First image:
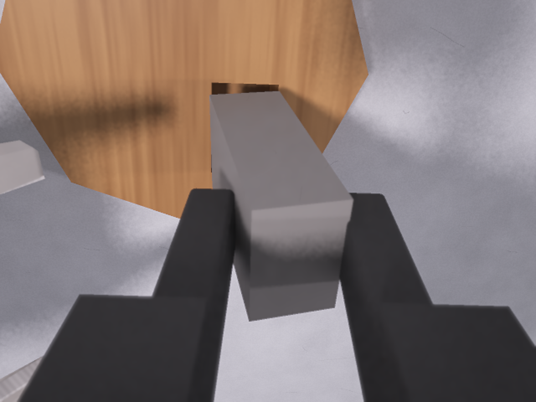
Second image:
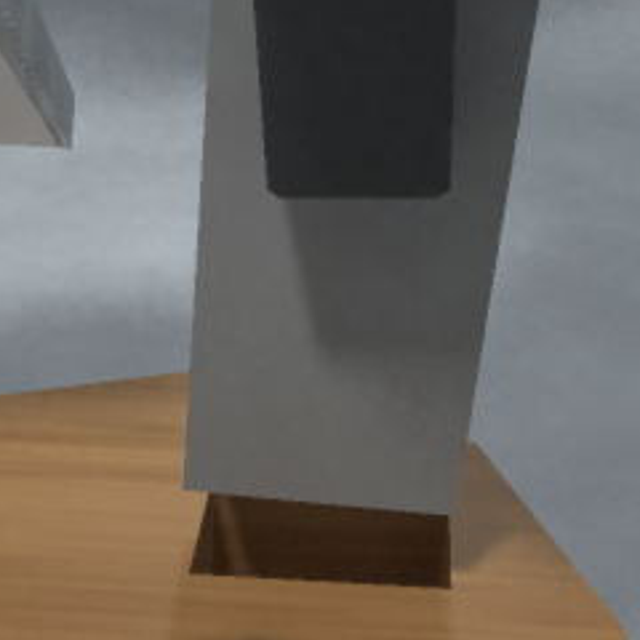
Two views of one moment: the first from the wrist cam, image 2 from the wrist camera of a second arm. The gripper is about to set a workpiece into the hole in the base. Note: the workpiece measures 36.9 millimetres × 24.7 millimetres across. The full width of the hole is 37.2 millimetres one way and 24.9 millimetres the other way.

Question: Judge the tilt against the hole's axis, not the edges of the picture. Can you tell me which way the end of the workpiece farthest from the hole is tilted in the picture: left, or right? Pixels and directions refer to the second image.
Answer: Right

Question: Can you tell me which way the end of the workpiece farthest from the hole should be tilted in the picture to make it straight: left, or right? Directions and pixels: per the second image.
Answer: Left

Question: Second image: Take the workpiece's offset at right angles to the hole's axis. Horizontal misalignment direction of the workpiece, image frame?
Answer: left

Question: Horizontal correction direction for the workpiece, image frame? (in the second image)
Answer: right

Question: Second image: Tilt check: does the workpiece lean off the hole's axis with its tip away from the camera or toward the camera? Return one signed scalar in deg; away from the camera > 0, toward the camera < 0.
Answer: -8

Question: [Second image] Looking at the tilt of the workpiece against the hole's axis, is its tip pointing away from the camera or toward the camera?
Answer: Toward

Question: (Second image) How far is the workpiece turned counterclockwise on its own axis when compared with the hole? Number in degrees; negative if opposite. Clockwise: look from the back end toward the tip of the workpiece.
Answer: 2

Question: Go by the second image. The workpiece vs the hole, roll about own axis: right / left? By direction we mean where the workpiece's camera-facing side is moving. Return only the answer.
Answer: Right

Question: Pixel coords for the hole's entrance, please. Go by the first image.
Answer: (243, 130)

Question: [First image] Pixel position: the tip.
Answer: (244, 140)

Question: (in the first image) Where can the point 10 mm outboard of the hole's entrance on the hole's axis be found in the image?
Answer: (245, 140)

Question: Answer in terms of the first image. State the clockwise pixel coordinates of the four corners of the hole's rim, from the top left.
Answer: (211, 82), (278, 84), (271, 173), (211, 172)

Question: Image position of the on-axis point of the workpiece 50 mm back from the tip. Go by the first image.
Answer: (279, 221)

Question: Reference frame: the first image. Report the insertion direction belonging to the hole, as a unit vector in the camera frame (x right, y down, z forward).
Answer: [-0.11, -0.51, 0.85]

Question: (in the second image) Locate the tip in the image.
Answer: (322, 463)

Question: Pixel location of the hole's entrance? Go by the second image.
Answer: (326, 529)

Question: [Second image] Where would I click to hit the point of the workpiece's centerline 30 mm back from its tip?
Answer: (344, 262)

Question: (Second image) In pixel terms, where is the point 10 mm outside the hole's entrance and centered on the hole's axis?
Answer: (328, 474)

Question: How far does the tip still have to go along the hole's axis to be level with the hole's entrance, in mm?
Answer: 12.1 mm

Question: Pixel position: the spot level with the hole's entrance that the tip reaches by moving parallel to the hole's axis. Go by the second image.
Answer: (319, 531)

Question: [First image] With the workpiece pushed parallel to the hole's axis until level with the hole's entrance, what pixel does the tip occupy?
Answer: (242, 128)
